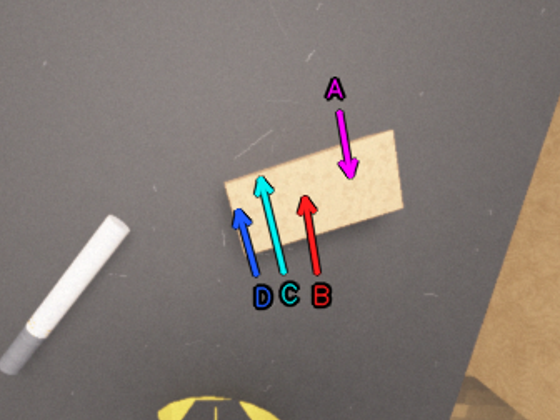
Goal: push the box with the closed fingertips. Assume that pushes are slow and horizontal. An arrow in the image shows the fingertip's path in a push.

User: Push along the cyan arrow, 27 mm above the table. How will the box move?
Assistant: It slides, and turns clockwise by about 45° (seen from above).
